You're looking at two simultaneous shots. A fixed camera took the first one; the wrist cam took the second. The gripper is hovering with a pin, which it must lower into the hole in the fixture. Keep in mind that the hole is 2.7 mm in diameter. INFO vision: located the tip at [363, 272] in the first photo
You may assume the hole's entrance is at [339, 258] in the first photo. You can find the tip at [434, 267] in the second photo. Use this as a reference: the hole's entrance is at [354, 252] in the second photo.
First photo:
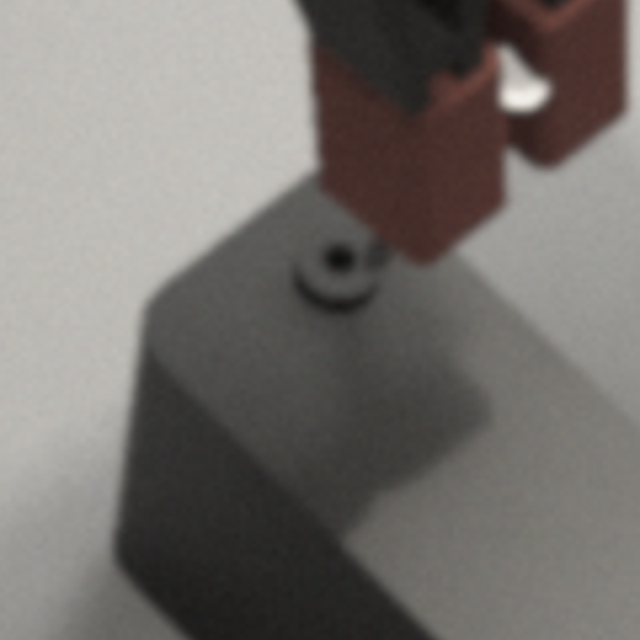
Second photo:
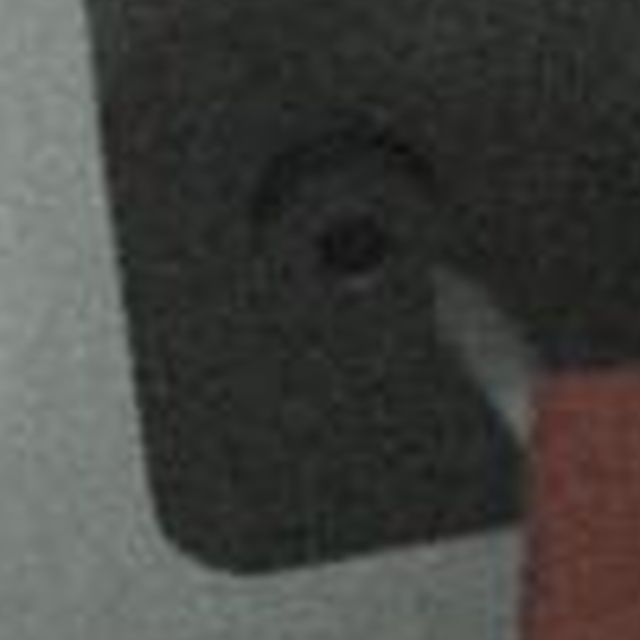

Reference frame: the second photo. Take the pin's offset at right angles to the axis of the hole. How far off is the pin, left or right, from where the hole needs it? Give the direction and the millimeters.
2.9 mm right
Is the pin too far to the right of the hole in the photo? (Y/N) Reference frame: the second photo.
Y
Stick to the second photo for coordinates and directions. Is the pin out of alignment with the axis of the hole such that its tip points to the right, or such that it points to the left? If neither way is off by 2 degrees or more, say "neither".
left
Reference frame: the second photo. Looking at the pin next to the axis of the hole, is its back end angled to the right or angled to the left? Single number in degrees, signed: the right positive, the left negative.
+12
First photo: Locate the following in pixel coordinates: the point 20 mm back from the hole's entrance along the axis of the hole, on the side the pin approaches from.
[363, 140]
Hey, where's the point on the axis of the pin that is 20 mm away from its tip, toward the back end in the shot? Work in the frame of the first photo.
[435, 180]
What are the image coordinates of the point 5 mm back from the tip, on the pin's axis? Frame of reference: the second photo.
[480, 332]
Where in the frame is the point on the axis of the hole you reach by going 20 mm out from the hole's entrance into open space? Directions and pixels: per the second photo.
[431, 606]
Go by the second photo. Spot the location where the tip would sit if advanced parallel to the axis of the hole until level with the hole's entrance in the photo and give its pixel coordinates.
[428, 241]
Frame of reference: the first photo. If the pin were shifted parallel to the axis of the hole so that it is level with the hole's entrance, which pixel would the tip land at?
[361, 281]
